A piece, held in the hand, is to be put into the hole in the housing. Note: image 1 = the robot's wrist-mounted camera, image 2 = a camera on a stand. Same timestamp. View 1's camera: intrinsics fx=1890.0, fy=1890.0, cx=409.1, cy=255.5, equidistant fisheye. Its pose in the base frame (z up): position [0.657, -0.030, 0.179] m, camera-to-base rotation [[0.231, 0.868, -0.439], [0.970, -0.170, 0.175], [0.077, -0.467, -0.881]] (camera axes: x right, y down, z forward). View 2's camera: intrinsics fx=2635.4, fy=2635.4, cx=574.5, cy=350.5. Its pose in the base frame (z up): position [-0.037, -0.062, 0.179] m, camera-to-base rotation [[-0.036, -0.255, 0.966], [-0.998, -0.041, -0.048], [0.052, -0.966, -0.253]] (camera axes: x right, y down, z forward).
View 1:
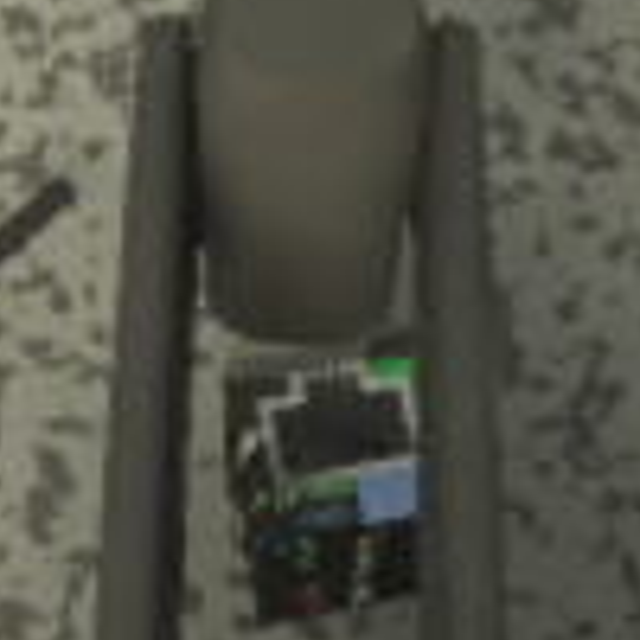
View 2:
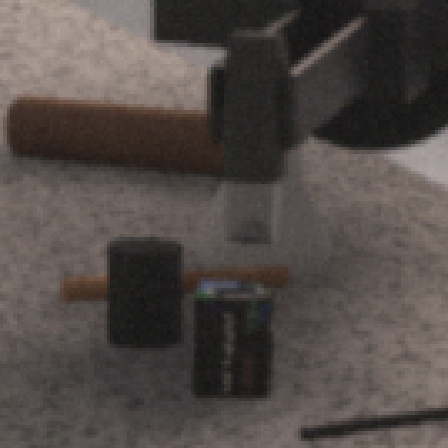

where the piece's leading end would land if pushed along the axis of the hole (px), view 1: (290, 409)
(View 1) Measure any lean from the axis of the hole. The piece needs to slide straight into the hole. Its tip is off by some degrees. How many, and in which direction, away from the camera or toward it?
2 degrees, away from the camera.
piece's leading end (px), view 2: (252, 239)
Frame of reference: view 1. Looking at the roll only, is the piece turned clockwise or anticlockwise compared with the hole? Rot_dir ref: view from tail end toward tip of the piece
clockwise
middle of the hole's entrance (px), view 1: (342, 432)
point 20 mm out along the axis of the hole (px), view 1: (353, 334)
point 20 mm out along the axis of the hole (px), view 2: (236, 211)
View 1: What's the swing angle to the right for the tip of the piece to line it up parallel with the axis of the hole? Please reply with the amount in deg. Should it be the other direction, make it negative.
0
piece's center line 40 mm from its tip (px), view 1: (311, 89)
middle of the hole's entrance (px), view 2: (235, 291)
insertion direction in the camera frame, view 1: [-0.08, 0.47, 0.88]
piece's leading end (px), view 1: (293, 343)
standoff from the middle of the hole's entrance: 13.7 mm
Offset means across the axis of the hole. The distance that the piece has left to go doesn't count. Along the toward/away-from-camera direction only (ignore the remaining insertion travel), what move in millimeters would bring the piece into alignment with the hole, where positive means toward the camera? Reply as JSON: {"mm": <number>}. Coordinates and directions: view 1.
{"mm": 1.7}
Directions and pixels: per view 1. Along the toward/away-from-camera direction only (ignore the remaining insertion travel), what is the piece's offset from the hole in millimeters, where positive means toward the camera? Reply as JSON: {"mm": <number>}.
{"mm": -1.7}
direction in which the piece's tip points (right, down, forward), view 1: [-0.08, 0.44, 0.89]
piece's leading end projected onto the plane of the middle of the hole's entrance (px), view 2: (250, 294)
